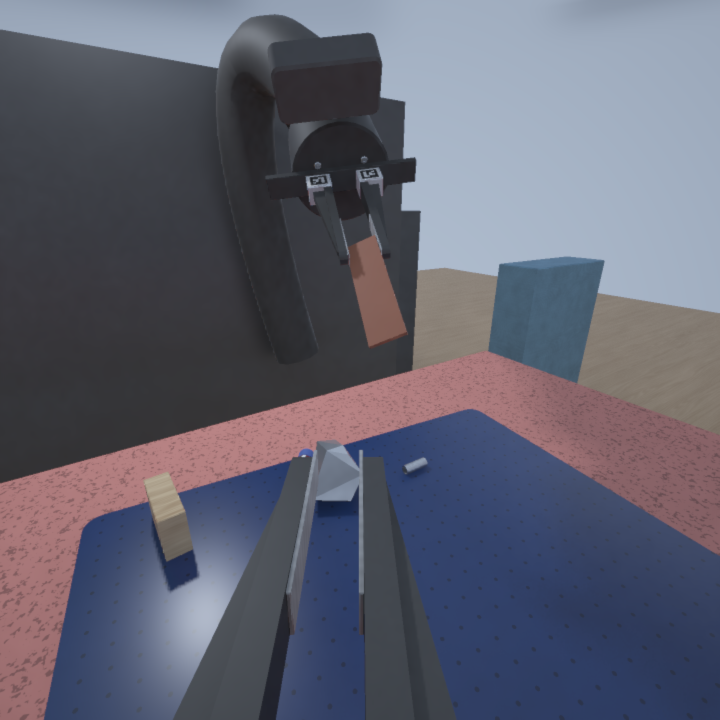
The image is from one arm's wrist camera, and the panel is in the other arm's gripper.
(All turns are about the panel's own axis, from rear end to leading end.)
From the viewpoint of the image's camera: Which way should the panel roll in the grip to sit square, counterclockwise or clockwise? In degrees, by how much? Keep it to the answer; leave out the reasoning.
Clockwise, 20°
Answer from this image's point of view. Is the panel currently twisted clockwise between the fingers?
No
